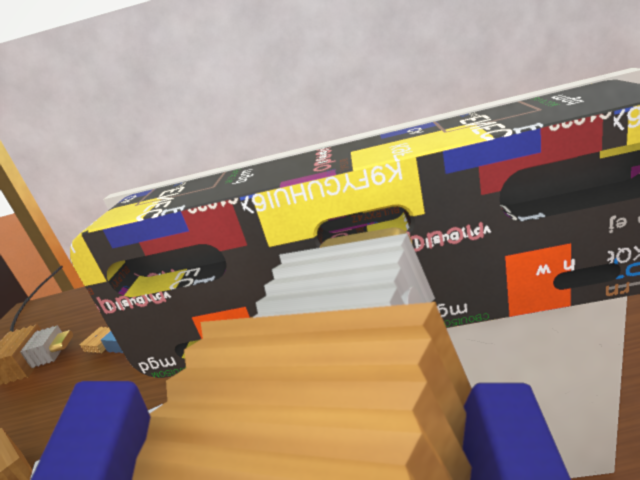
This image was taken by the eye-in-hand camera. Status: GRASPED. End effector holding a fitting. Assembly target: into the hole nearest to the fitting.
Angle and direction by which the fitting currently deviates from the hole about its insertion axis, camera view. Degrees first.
9.4° counterclockwise

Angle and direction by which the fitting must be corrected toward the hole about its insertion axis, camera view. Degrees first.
9.4° clockwise

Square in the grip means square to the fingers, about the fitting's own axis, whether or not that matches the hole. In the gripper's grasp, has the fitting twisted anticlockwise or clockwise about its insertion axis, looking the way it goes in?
Anticlockwise

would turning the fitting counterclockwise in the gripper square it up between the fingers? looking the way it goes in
no

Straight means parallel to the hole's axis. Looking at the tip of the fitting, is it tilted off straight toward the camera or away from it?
Toward

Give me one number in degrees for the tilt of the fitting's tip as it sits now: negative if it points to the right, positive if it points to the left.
-16.6°

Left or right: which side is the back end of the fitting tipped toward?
Left

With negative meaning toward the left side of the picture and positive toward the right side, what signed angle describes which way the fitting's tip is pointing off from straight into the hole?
+16.6°
